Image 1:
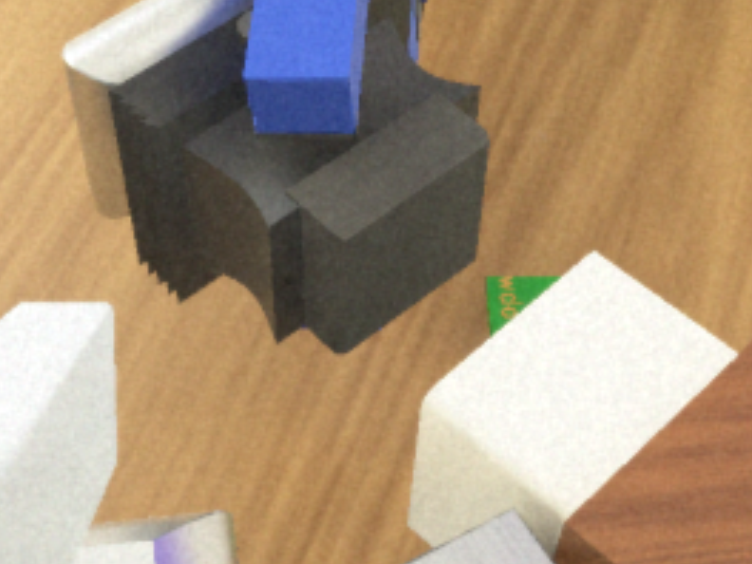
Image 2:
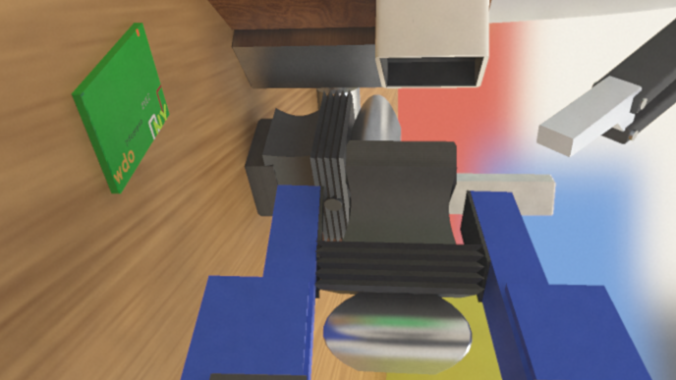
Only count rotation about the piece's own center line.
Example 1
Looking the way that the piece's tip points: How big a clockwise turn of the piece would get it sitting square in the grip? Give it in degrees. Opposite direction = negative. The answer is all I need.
7
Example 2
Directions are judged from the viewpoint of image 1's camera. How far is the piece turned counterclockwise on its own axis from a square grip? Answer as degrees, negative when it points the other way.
-7
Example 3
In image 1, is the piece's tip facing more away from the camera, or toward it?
toward
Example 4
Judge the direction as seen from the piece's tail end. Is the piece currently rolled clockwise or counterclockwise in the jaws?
counterclockwise
